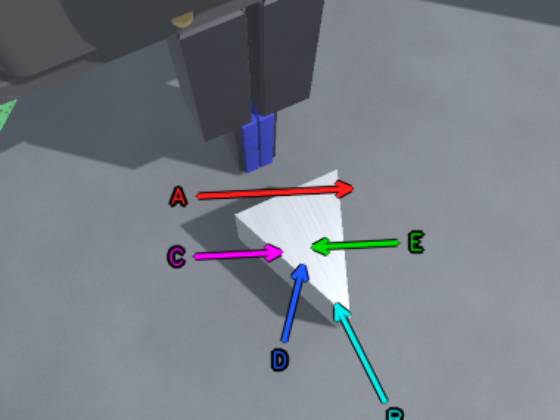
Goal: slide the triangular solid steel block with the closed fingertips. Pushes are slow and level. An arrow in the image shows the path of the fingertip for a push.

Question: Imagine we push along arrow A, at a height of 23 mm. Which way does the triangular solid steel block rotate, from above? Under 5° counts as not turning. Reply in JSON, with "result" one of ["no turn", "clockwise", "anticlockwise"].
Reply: {"result": "clockwise"}
